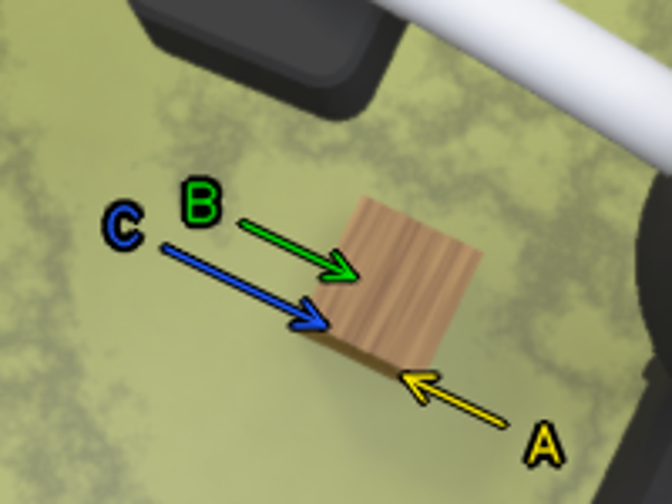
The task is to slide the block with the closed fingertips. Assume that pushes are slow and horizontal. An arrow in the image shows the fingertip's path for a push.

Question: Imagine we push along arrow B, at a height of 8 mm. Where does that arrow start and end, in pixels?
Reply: From [242, 223] to [353, 277]

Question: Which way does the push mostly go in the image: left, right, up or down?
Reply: right

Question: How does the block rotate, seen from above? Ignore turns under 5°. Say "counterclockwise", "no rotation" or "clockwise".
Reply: no rotation
